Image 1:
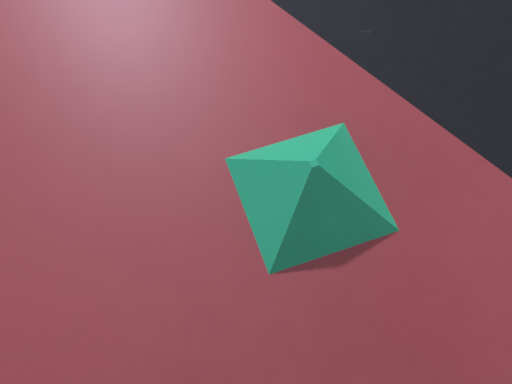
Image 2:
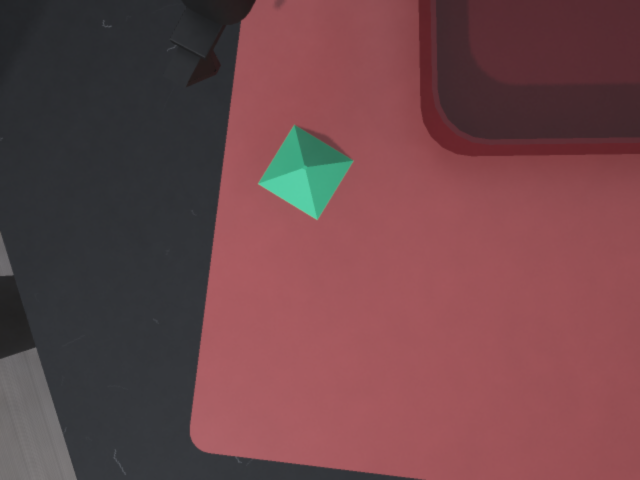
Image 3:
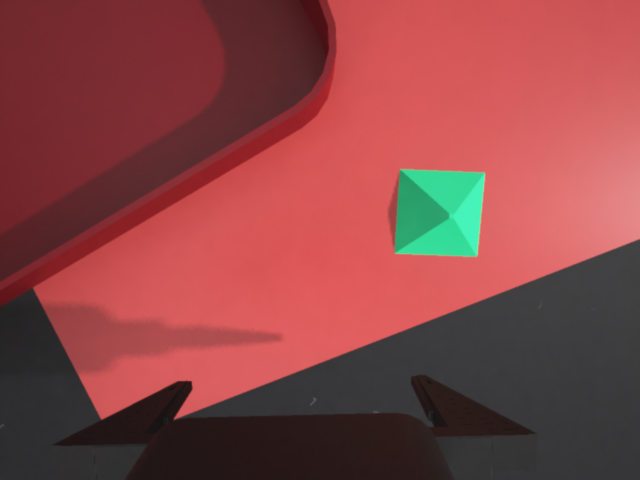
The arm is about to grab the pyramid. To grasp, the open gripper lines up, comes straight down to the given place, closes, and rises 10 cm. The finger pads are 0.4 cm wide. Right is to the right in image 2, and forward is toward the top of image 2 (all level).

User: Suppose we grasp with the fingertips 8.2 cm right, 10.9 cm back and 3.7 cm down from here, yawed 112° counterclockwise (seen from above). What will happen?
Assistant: A finger hits the pyramid on the way in.
